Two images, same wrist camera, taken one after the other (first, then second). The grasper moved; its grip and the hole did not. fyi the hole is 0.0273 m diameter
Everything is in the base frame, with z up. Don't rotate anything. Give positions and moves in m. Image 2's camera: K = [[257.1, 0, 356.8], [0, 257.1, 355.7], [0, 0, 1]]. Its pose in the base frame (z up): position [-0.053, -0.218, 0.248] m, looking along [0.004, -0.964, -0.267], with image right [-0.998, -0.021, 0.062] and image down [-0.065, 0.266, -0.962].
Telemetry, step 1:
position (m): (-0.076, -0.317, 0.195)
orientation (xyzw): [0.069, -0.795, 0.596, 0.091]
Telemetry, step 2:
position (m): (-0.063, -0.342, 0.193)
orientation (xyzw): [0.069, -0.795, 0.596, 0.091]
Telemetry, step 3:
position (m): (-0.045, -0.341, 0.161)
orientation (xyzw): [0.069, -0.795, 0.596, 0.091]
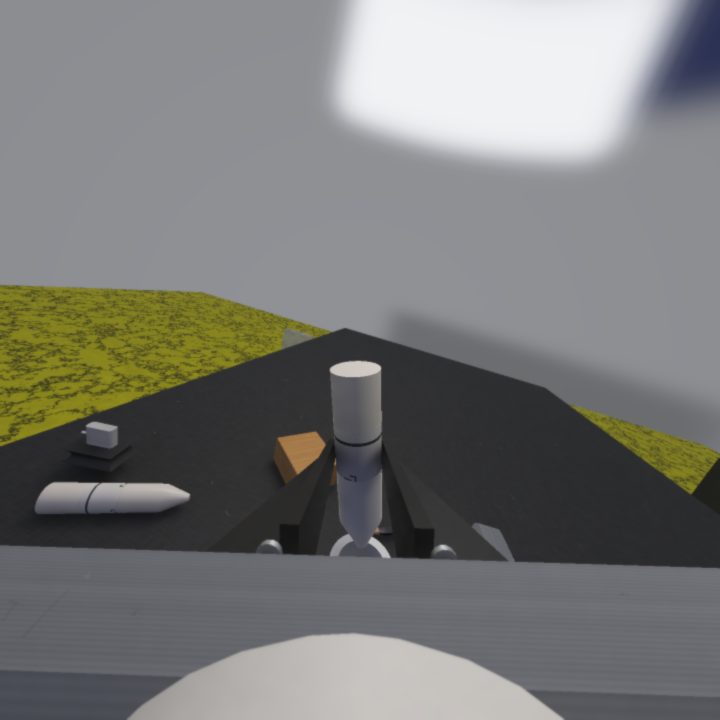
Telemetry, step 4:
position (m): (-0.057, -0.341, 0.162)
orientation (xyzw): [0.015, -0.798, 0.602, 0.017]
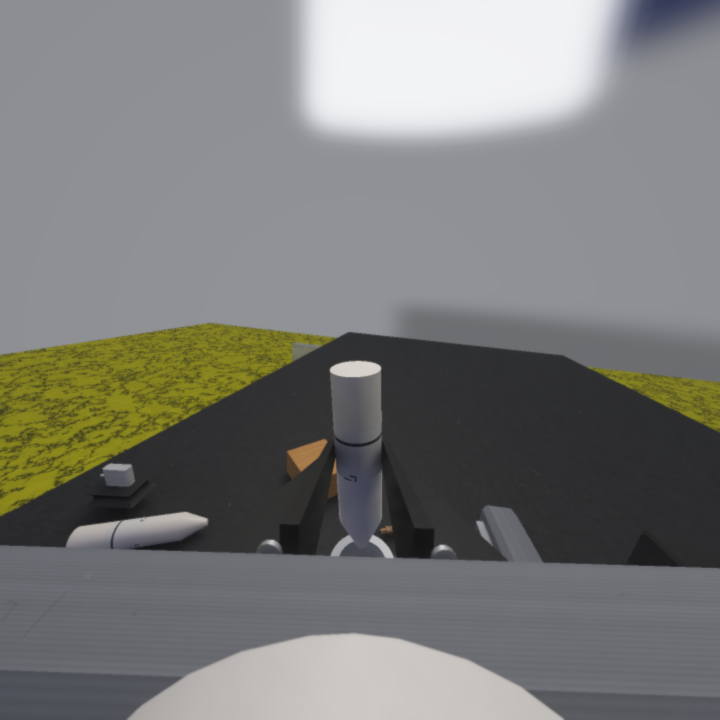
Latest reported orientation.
[0.015, -0.798, 0.602, 0.017]
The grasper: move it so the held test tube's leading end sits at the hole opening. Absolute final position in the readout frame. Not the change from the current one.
(-0.057, -0.330, 0.162)
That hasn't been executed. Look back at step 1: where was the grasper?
(-0.076, -0.317, 0.195)
